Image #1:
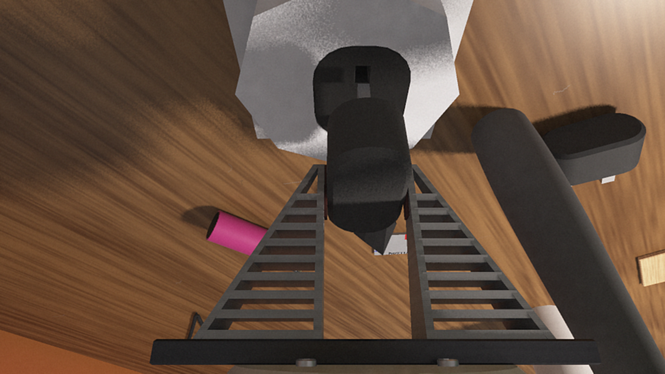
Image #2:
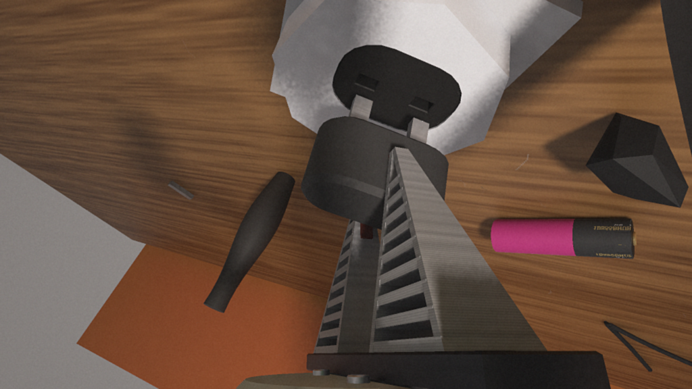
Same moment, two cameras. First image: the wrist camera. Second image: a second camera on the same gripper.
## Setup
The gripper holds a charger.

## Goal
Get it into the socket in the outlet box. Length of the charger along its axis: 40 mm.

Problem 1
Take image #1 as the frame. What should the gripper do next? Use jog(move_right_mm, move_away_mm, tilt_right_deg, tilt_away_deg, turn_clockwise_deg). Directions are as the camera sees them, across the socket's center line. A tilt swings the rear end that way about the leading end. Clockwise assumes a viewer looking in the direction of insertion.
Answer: jog(0.1, -0.2, 0, 0, 0)
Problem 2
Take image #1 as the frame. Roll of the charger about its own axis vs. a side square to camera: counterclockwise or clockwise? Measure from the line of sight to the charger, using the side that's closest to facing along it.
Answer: Clockwise
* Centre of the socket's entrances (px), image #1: [360, 98]
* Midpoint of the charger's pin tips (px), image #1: [361, 113]
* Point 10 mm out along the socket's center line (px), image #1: [361, 116]
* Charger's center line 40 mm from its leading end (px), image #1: [366, 200]
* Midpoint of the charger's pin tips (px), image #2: [391, 111]
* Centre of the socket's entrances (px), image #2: [394, 93]
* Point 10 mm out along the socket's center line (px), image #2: [390, 115]
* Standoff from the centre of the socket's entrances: 8.3 mm
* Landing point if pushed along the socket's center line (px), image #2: [395, 94]
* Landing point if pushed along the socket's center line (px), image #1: [360, 99]
